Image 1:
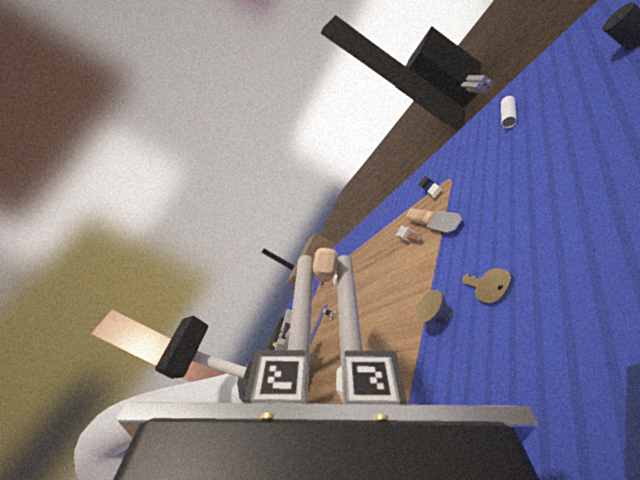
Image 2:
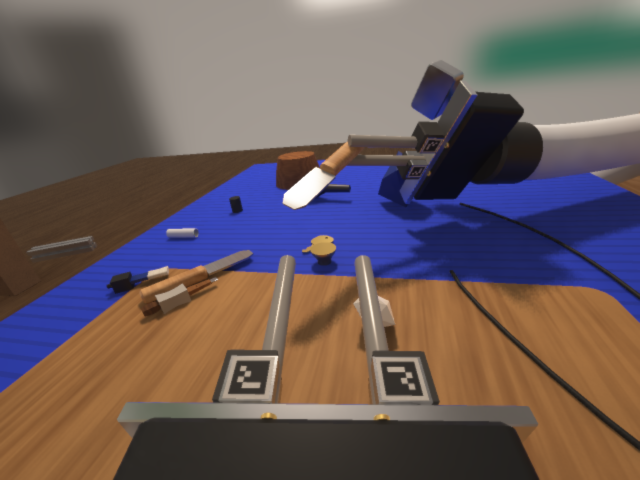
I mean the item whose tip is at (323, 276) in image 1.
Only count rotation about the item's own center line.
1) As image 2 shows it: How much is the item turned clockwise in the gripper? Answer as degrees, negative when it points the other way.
-8
